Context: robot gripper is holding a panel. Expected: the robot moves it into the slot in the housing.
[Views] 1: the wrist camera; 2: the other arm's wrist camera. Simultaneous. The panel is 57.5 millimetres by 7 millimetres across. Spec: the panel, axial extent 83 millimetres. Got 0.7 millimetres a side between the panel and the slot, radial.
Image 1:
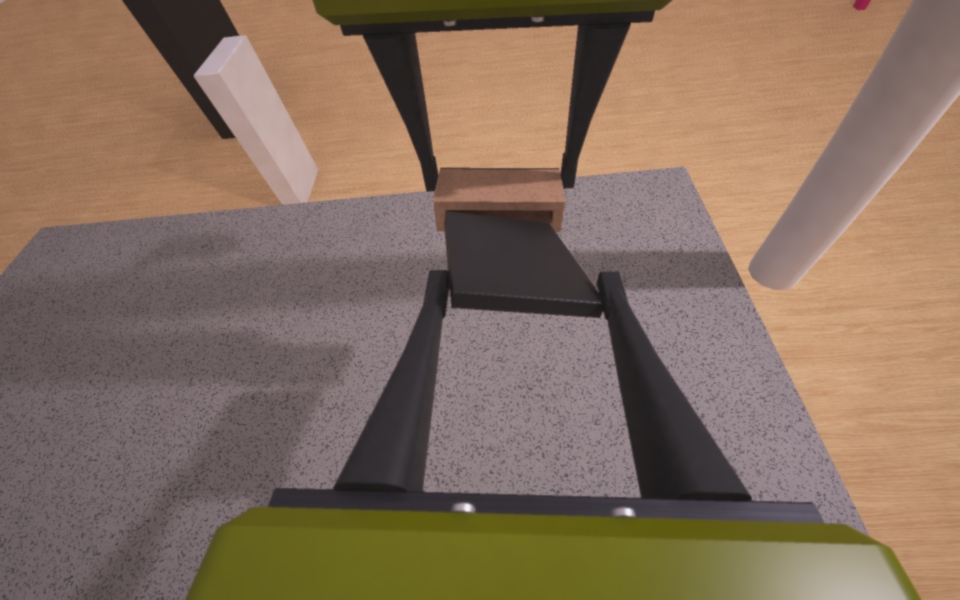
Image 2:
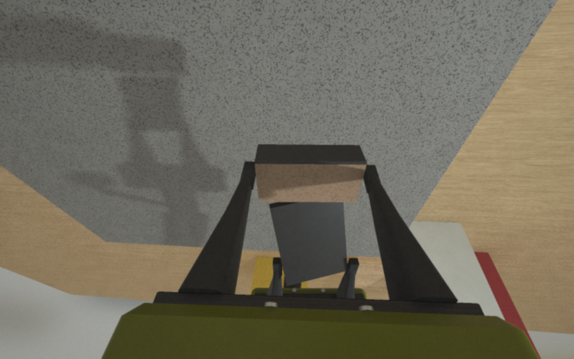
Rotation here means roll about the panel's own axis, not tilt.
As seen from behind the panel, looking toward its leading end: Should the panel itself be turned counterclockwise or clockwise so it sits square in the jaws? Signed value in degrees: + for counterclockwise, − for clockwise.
10
